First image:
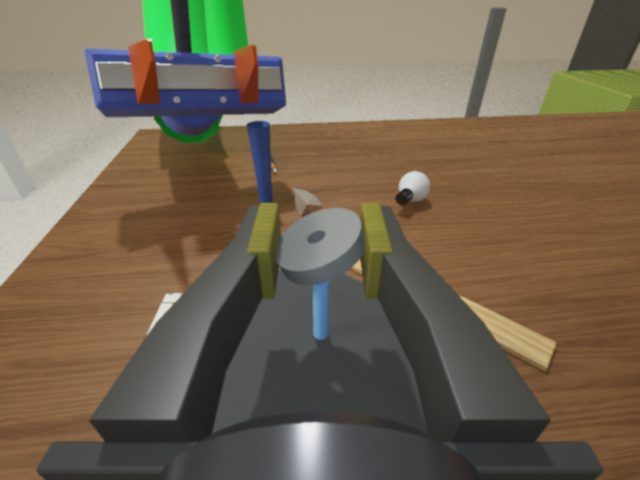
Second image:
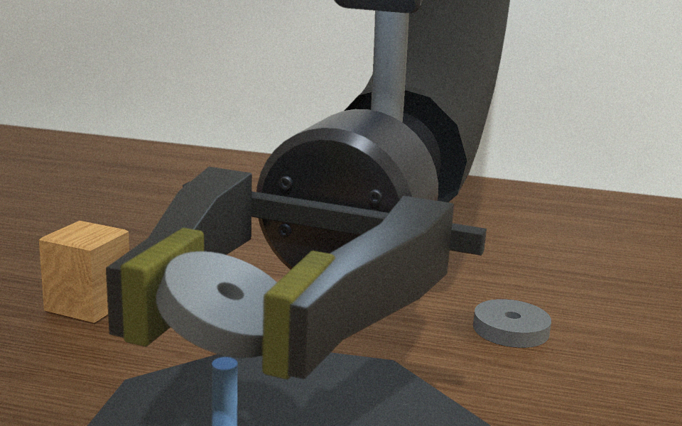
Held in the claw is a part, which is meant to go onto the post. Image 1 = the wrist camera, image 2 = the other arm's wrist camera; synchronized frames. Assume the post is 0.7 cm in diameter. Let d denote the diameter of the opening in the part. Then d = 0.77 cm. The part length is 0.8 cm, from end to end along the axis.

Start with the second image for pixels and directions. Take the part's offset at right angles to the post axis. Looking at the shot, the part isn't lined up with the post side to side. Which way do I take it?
Right
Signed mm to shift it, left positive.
-1.2 mm
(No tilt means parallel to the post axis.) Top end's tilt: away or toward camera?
toward
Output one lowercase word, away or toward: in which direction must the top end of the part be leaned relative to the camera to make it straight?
away
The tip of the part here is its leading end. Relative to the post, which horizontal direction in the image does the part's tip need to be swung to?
Right
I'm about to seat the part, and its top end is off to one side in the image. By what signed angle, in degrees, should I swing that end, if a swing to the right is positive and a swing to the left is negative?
-20°
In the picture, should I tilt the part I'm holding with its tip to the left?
No
